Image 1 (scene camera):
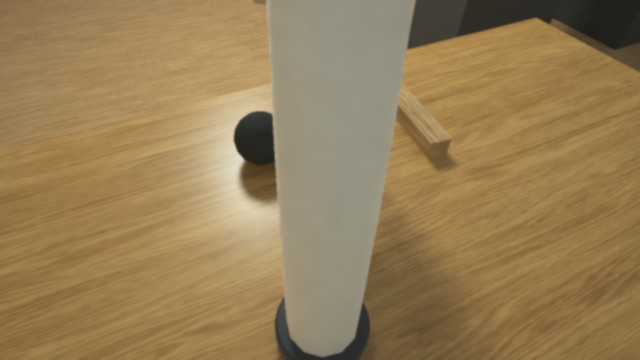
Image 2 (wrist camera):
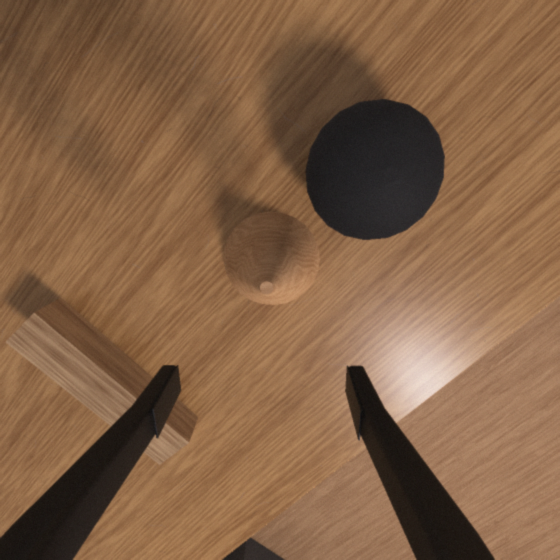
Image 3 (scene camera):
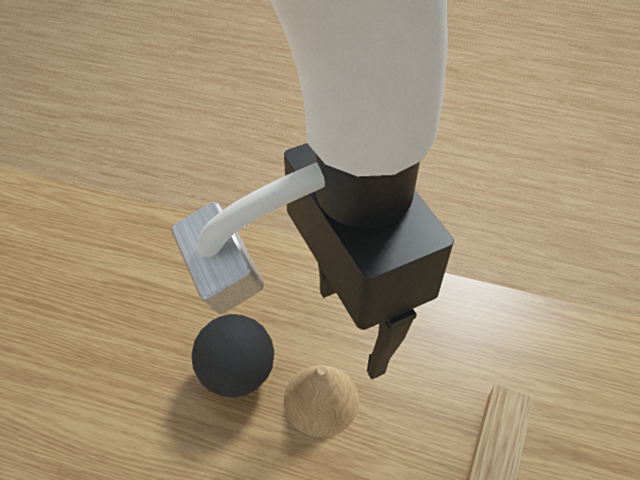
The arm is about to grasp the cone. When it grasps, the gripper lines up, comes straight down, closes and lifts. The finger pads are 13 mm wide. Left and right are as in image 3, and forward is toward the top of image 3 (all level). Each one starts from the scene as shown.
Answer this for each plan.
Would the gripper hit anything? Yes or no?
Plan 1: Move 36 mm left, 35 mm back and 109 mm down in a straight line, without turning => Yes
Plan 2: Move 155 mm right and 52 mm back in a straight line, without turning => No
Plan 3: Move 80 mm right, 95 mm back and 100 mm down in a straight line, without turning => Yes
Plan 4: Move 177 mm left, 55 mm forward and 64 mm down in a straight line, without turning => Yes
